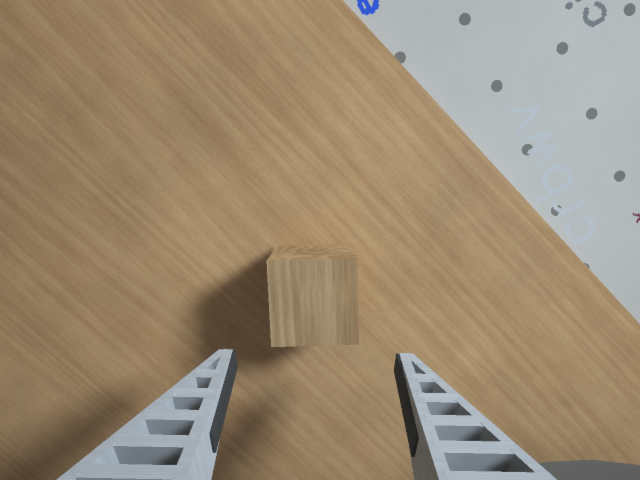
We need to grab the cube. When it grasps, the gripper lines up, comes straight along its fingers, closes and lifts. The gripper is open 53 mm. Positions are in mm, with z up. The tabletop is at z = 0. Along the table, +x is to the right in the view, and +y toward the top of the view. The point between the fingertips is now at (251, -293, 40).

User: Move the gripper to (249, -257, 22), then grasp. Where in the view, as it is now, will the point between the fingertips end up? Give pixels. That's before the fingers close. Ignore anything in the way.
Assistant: (312, 244)

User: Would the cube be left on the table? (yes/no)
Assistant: no

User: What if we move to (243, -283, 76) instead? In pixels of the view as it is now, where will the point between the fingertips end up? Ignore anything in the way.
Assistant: (281, 390)

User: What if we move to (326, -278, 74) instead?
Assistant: (622, 364)
